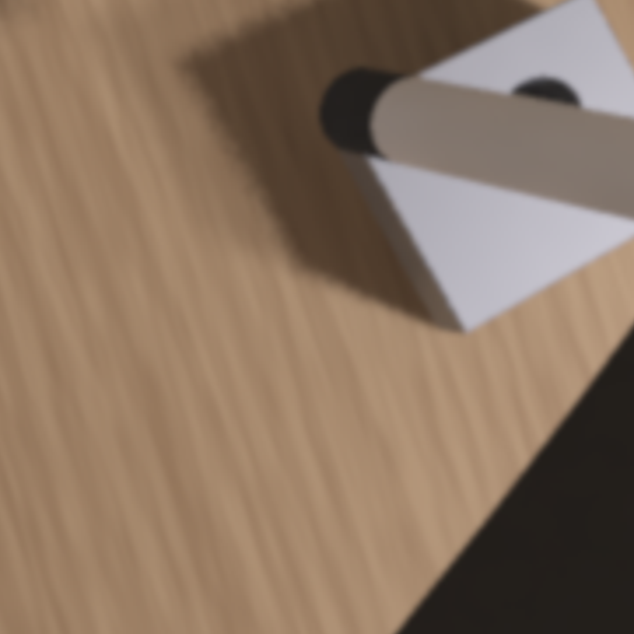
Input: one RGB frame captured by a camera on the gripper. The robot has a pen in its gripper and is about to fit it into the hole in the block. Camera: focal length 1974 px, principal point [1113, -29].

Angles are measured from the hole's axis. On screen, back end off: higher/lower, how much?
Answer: Lower, 9.6°
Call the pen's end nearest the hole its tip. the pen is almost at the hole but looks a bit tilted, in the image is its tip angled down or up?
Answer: its tip is angled up.
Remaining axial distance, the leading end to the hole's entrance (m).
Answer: Hard to tell from nearly end-on: roughly 0.0110 to 0.0430 m. A side view would help.
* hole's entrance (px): [543, 115]
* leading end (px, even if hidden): [355, 109]
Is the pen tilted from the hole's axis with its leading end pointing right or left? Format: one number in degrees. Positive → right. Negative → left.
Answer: -26.0
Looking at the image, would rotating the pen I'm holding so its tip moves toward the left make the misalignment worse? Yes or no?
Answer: Yes
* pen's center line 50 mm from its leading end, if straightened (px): [395, 69]
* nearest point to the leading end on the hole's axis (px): [590, 93]
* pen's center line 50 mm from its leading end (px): [601, 161]
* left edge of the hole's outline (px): [502, 113]
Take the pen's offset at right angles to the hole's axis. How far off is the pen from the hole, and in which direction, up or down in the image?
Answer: 3.1 mm down
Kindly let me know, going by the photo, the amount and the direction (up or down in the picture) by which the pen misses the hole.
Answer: Down, 3.1 mm
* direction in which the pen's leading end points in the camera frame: [-0.77, -0.07, 0.63]
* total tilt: 27.9°
